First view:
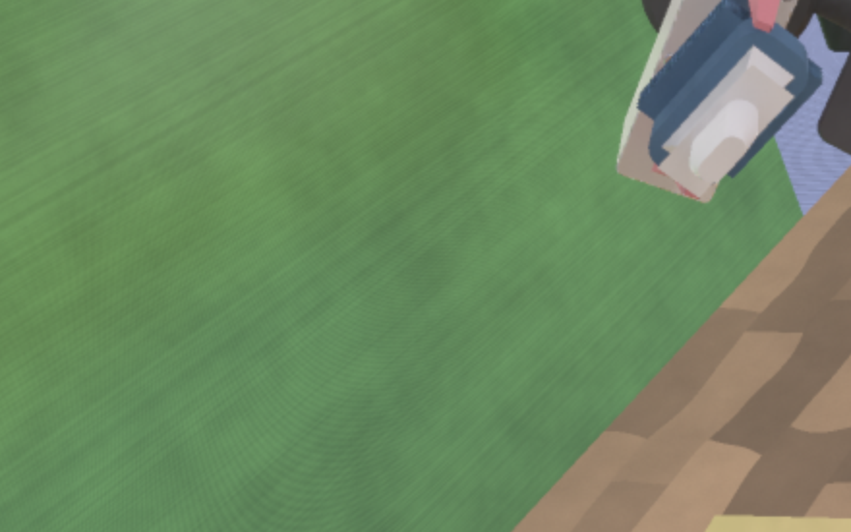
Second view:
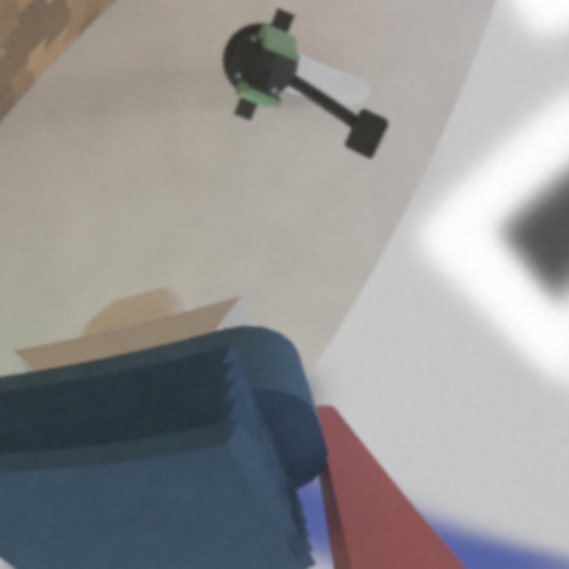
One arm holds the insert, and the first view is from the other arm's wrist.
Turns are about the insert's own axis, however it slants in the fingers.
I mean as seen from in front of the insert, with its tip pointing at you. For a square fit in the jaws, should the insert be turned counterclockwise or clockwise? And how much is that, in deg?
counterclockwise, 18°
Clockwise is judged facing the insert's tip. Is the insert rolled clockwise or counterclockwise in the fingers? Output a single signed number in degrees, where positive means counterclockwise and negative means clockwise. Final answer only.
-18
